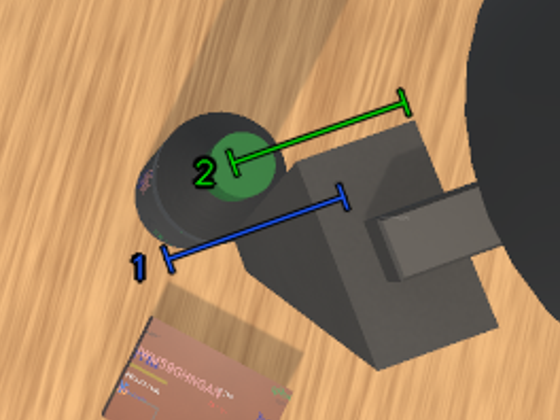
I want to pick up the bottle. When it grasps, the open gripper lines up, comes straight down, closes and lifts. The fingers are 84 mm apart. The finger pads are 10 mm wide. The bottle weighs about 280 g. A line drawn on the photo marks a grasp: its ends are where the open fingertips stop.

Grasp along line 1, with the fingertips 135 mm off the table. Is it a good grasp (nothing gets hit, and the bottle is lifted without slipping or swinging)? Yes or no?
No
